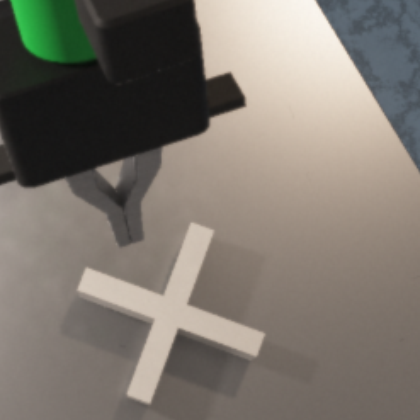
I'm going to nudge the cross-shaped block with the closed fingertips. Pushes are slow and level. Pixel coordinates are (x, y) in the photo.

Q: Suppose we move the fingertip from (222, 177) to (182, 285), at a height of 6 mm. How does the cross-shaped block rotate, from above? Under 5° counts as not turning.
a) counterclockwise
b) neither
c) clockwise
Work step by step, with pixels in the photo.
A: In the photo, it goes mostly down.
The center of mass is at (169, 314).
The push's line passes through the center of mass.
Pushing down, through the center of mass, slides it with almost no turn.
Answer: b
